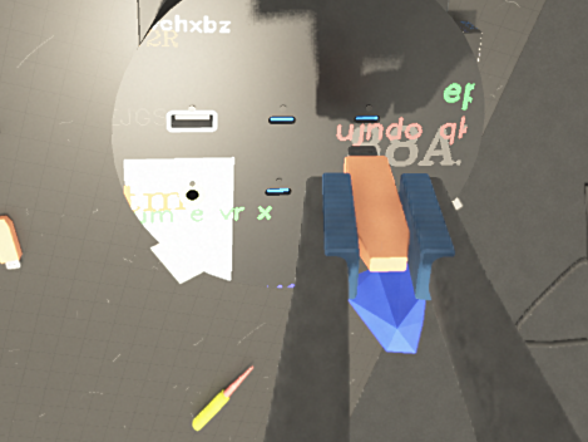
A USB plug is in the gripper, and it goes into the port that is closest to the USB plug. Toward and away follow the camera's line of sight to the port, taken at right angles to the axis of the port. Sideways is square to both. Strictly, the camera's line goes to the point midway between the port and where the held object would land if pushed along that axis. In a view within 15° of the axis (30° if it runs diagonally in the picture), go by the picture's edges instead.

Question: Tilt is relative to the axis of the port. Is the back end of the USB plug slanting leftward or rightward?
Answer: It slants leftward.
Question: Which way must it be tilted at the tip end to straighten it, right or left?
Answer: left
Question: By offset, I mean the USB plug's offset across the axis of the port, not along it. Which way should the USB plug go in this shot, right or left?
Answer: It should go right.
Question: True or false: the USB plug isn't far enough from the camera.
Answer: False
